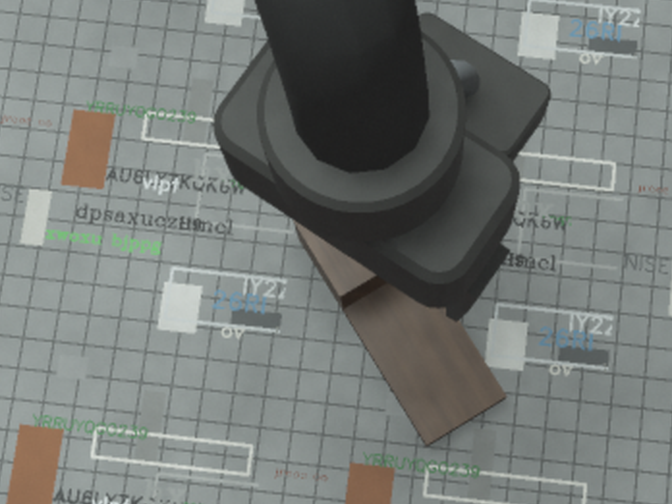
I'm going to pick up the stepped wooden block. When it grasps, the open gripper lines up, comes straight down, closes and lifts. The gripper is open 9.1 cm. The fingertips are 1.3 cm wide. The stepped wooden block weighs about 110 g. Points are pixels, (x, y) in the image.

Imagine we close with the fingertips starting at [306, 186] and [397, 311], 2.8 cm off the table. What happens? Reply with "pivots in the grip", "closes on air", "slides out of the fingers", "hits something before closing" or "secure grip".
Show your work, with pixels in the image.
Way in: clear.
The fingers overlap it by 1.8 cm from their tips.
Width at the pads: 5.3 cm
Once gripped, the pads press on it head-on.
Weight: about 110 g
Center of mass: [378, 276], 2.2 cm horizontally from the middle of where it's gripped
The pads can hold that.
Answer: secure grip
